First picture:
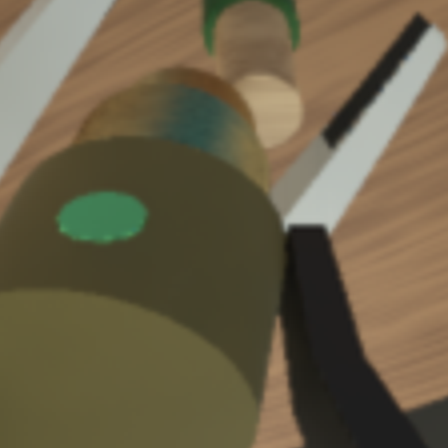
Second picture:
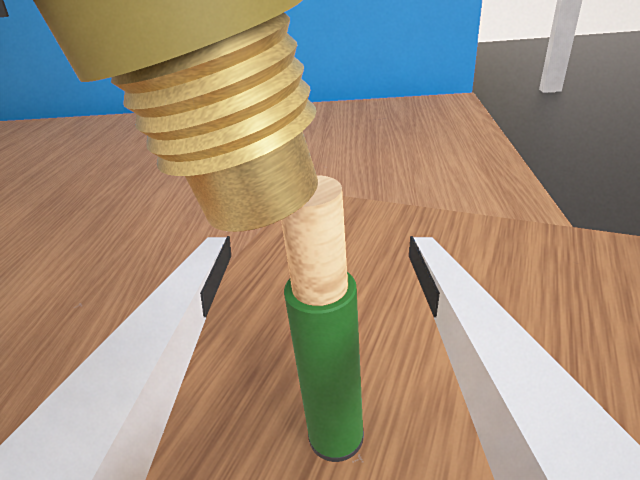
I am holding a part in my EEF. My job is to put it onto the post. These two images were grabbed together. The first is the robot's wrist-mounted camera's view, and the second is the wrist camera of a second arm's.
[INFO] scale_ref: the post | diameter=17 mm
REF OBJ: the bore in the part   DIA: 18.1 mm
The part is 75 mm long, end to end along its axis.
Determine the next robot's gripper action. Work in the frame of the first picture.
Tilt the part's tail end 9° right and 6° away from the camera, pivoting on its leading end. Shift the part 14 mm right and 1 mm towards the camera. Then guide it straight on.
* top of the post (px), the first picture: [259, 113]
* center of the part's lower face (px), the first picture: [185, 131]
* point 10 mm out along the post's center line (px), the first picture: [262, 142]
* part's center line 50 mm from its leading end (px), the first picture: [126, 287]
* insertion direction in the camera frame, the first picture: [0.08, -0.62, 0.78]
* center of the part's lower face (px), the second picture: [262, 197]
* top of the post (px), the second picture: [309, 189]
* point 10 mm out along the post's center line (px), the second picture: [305, 154]
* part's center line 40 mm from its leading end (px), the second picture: [189, 17]
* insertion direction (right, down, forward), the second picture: [0.08, 0.82, 0.57]
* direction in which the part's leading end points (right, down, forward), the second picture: [0.27, 0.79, 0.56]
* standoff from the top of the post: 4 mm
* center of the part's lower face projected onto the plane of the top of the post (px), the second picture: [265, 212]
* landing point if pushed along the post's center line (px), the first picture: [186, 119]
